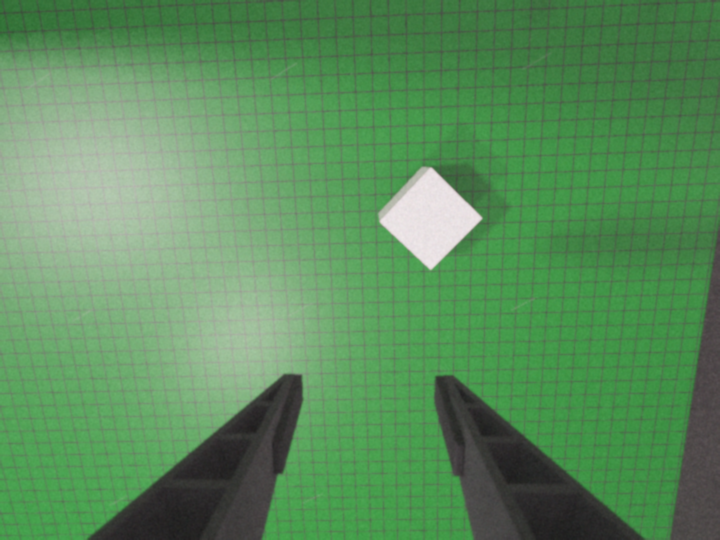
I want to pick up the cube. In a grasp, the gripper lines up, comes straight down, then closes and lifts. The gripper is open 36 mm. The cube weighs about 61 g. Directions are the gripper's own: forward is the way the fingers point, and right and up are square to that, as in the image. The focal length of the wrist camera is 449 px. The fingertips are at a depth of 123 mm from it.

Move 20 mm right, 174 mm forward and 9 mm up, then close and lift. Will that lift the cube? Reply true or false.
false

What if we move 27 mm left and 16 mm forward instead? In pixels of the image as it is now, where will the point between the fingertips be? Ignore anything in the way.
[282, 361]
